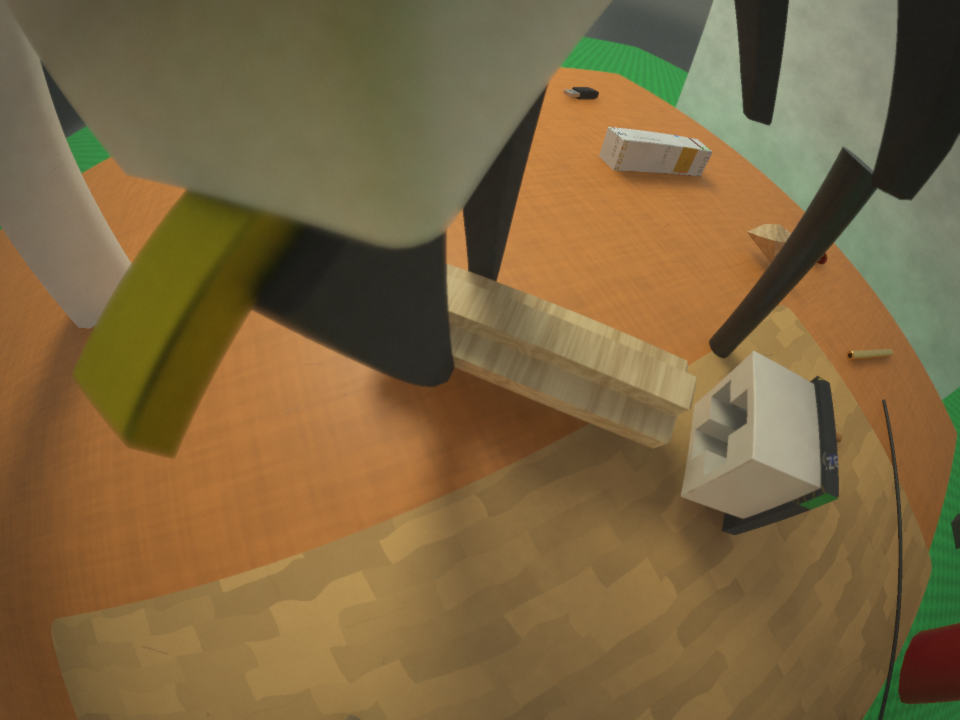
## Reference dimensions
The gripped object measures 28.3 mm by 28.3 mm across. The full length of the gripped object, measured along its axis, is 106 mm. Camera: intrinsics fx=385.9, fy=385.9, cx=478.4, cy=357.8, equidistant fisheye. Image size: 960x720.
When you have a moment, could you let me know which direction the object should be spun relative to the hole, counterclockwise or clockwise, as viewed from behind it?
Counterclockwise
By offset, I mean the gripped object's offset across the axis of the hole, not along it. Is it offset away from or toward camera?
Away
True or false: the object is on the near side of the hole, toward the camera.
False
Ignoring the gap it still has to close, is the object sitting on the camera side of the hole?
No
